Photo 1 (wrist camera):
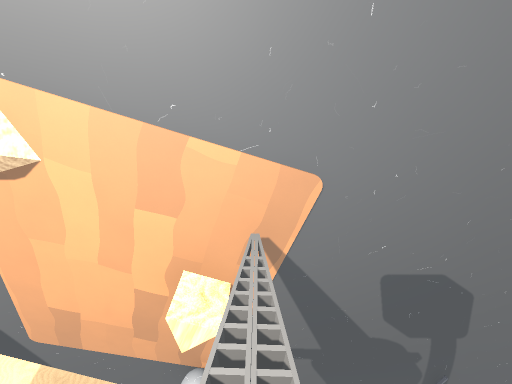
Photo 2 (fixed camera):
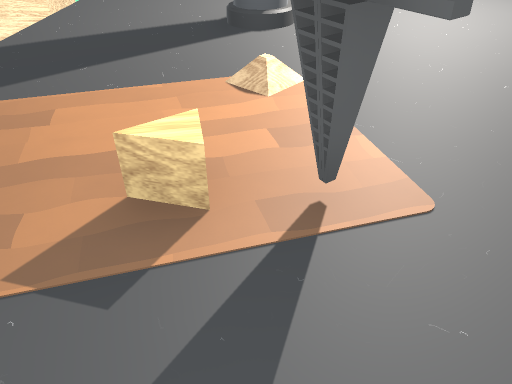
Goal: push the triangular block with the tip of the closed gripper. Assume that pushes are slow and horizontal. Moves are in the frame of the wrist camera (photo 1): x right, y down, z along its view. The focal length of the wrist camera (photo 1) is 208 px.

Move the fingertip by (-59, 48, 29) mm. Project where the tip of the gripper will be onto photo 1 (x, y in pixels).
(183, 288)

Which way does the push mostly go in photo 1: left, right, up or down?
left

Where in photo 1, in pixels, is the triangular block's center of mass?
(197, 308)

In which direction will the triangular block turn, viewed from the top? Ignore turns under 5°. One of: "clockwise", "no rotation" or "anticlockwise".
anticlockwise
